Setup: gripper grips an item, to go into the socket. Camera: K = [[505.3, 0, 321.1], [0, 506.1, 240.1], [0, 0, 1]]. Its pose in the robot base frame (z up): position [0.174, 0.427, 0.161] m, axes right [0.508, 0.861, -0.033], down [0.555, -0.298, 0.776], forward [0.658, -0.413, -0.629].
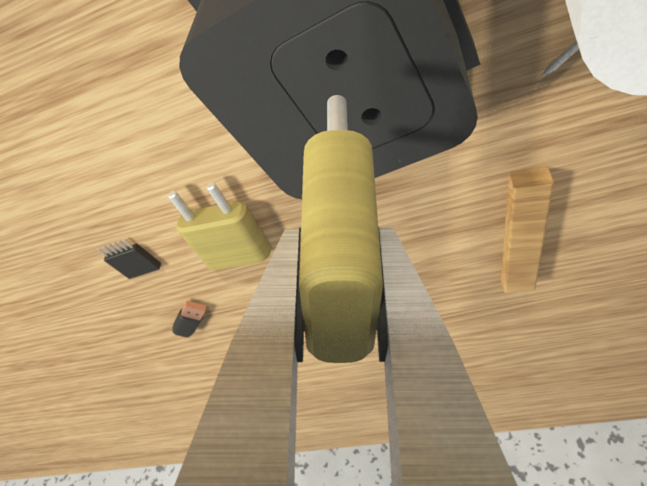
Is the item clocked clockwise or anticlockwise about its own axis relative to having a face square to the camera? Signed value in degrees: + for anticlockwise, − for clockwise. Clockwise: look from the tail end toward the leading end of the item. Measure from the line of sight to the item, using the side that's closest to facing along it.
-1
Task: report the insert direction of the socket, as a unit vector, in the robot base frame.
[0.00, 0.00, -1.00]
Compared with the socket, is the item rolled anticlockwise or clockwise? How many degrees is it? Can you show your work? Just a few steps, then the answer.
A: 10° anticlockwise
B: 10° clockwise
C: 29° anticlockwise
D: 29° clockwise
Across its leading end, its midline runs from (328, 134) to (345, 133)
Matched to the socket, that would run from (329, 137) to (344, 130)
So it's rolled about 29° clockwise
=> D
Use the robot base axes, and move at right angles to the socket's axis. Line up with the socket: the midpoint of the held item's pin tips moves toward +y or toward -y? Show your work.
Move to the right ≈ 4.5 mm, along [0.48, 0.88, 0.00]
Move further from the camera ≈ -2.3 mm, along [0.88, -0.48, 0.00]
y: 4.5 × 0.88 + -2.3 × -0.48 = 5.1 mm
=> +y
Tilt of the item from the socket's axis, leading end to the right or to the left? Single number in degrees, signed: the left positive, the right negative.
2
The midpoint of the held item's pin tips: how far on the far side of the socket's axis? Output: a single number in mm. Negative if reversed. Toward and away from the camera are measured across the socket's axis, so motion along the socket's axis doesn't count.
2.3
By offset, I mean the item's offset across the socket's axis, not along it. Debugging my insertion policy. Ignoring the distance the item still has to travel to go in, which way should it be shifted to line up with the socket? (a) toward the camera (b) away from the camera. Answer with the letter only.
a
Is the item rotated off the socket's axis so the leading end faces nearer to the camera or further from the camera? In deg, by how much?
nearer, 3°
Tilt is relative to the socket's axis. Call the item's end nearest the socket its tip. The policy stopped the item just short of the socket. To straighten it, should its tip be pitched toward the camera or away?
Its tip should be pitched away from the camera.
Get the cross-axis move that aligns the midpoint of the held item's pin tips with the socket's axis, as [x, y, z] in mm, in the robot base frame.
[0.1, 5.0, 0.0]
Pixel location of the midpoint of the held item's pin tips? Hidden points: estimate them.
(336, 133)
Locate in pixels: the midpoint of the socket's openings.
(355, 89)
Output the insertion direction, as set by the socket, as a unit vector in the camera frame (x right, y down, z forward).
[0.03, -0.78, 0.63]
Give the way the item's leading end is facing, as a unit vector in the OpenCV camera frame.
[0.00, -0.81, 0.59]
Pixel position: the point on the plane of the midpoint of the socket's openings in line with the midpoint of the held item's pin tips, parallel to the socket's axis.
(337, 97)
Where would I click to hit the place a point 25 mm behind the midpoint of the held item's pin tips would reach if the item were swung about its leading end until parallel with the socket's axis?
(335, 211)
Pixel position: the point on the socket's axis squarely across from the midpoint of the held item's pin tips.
(355, 126)
